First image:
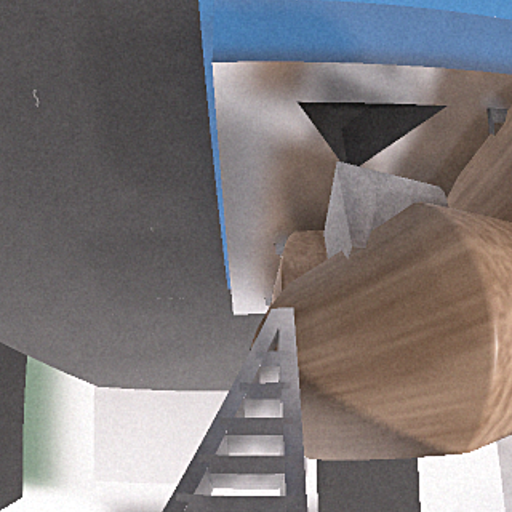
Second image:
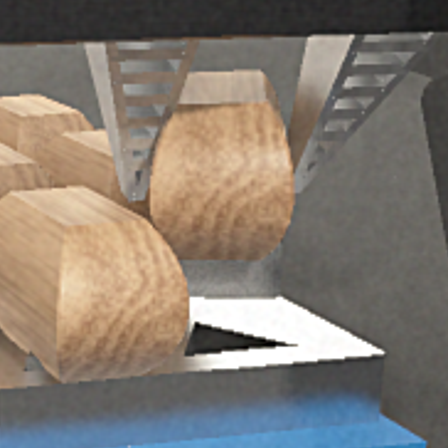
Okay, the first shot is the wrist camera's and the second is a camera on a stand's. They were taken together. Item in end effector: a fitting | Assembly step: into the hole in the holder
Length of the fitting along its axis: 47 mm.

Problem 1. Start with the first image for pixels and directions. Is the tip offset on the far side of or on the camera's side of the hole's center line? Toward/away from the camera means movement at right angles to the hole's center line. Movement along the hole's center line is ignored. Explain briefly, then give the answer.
The first image: tip at (368,194), hole at (365,130)
The second image: tip at (216,288), hole at (226,340)
Let g be the gap along the axis, d the offset away from the first image's camera, and s the offset to the right in the first image
s ≈ -1.8 mm
In the first image it looks 12.0 mm out along the axis: 0.83 g + 0.56 d + 0.01 s = 12.0
In the second image it looks -2.8 mm across the axis (right is positive): -0.72 d - 0.69 s = -2.8
Solving: g = 10.7 mm, d = 5.6 mm
So: far side
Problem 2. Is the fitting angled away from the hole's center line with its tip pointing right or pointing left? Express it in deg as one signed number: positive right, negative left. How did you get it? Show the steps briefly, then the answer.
Tip at (368,194)
30 mm back along its center line: (399,351)
If it were straight, that would be at (390,353)
The difference has a component of 9.2 px right
At about 5.95 px/mm, that's 9.2 / 5.95 = 1.5 mm
Its tail end leans asin(1.5 / 30) = 3° that way, so its tip points left
So: -3
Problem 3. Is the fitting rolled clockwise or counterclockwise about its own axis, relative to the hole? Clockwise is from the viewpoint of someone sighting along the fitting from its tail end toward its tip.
clockwise
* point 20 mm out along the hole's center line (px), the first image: (383,226)
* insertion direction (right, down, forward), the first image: [-0.04, -0.88, 0.47]
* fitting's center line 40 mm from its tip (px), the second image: (220,116)
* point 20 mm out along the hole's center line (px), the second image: (231,255)
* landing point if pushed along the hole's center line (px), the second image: (214,333)
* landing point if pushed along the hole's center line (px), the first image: (359,147)
